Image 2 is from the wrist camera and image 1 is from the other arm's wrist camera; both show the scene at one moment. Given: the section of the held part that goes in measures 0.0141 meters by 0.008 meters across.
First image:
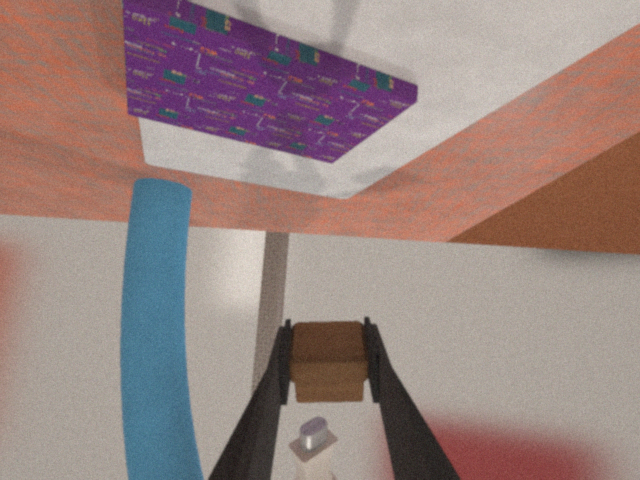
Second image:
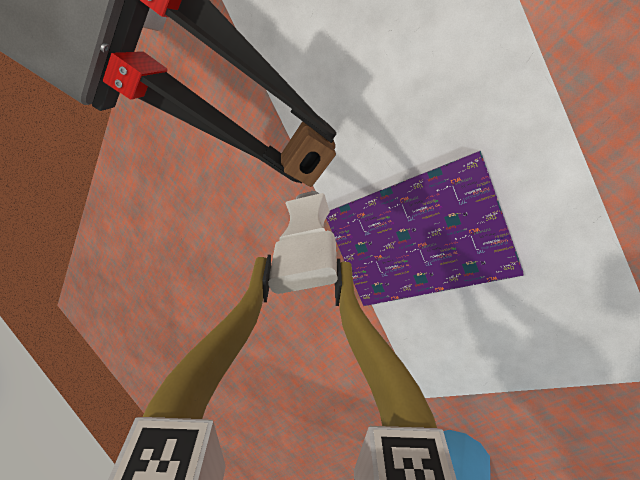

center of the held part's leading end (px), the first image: (313, 426)
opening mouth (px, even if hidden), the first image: (329, 382)
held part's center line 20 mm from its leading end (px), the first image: (313, 458)
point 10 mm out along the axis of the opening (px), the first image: (330, 399)
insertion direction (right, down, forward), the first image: [-0.04, -0.90, -0.44]
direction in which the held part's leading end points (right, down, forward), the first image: [0.01, -0.94, -0.34]
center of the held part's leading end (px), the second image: (308, 198)
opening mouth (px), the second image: (309, 162)
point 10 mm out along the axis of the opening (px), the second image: (311, 170)
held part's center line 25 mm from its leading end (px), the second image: (306, 224)
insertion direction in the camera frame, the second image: [-0.11, -0.62, 0.78]
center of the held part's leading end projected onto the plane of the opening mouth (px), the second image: (304, 174)
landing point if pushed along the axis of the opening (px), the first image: (310, 380)
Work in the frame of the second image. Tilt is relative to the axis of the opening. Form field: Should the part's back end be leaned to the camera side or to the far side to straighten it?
The back end should be leaned 2° to the far side.
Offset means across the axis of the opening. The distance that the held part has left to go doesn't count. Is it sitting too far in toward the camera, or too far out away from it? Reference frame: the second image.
Too far out away from it
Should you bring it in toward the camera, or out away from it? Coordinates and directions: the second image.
In toward the camera
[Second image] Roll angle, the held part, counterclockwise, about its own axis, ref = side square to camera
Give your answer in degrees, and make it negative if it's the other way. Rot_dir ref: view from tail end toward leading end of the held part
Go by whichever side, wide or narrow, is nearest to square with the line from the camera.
20
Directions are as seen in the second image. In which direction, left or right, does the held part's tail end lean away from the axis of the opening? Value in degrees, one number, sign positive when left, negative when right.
6
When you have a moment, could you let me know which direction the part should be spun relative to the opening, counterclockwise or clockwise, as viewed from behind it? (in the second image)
Counterclockwise
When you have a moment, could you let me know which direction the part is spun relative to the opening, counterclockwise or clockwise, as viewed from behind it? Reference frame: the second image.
Clockwise
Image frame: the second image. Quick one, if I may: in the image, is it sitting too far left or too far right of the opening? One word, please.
left
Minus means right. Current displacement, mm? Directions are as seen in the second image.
4 mm
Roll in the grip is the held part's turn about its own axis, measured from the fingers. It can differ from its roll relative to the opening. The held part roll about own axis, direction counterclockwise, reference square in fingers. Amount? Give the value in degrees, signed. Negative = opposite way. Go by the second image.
19
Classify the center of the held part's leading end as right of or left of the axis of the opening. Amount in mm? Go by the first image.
8 mm left
